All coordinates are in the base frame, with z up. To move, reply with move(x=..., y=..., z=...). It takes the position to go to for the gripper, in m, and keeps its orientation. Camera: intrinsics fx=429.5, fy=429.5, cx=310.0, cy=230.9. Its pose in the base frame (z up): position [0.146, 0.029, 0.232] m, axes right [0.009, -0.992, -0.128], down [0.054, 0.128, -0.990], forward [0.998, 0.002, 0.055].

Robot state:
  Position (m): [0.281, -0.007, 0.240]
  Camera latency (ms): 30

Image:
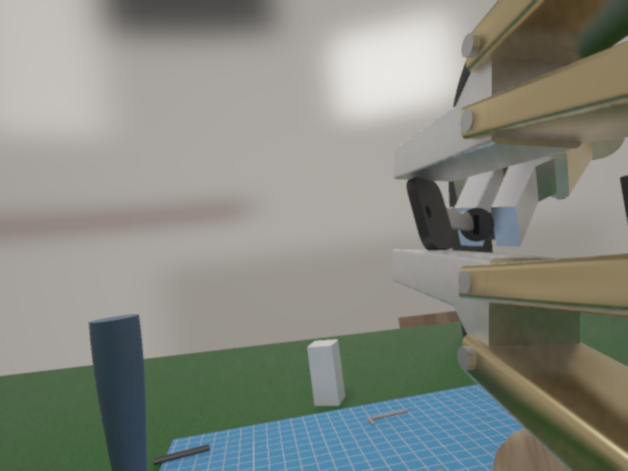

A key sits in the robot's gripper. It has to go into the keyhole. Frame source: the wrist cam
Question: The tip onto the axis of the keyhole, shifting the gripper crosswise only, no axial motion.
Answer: move(x=0.281, y=-0.007, z=0.239)
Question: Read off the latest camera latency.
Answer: 30 ms
